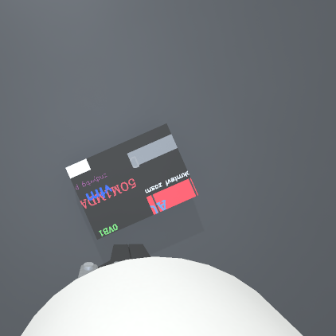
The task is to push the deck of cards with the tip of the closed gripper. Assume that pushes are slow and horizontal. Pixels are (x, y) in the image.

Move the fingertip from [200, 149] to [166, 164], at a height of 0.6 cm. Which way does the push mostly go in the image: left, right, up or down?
left

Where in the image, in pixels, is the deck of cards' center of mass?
[130, 180]

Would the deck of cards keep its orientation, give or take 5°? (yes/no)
yes
